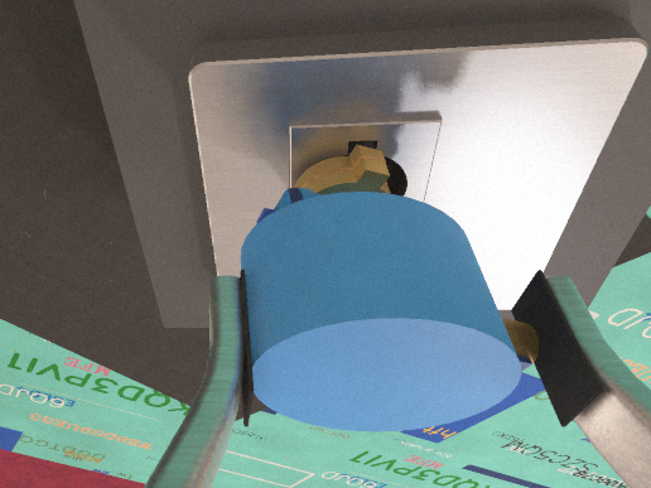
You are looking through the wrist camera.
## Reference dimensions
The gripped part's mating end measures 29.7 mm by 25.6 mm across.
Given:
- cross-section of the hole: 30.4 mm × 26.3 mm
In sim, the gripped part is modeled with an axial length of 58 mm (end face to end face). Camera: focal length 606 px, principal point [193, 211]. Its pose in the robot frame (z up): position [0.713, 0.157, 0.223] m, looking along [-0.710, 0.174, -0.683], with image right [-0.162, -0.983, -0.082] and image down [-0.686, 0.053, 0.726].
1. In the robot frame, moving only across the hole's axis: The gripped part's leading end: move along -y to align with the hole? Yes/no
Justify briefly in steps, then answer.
Move right ≈ 5.3 mm, along [0.11, -0.99, 0.00]
Move farther from the camera ≈ 1.8 mm, along [-0.99, -0.11, 0.00]
y: 5.3 × -0.99 + 1.8 × -0.11 = -5.4 mm
So: yes
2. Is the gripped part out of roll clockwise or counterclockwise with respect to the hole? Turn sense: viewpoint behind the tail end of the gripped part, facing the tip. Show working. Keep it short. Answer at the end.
Across its tip, its midline runs from [298, 179] to [376, 199]
Matched to the hole, that would run from [294, 193] to [382, 185]
So it's rolled about 25° clockwise
So: clockwise
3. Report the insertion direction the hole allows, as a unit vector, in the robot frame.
[0.00, 0.00, -1.00]
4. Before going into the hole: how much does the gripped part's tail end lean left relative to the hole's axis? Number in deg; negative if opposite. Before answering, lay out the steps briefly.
Tip at [338, 189]
50 mm back along its center line: [376, 348]
If it were straight, that would be at [356, 349]
The difference has a component of 19.4 px right
At about 4.71 px/mm, that's 19.4 / 4.71 = 4.1 mm
Its tail end leans asin(4.1 / 50) = 5° that way, so its tip points left
So: -5
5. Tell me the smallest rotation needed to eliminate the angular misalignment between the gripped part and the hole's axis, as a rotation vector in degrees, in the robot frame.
[-5, 0, 0]
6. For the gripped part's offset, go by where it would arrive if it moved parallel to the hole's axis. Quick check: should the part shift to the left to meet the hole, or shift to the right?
It should shift to the right.
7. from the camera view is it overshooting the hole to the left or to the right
to the left
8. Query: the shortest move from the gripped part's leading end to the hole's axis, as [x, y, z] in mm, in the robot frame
[-1.2, -5.5, 0.0]
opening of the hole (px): [358, 188]
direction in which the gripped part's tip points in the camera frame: [0.00, -0.72, 0.69]
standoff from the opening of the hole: 1.2 mm
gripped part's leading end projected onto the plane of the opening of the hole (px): [337, 186]
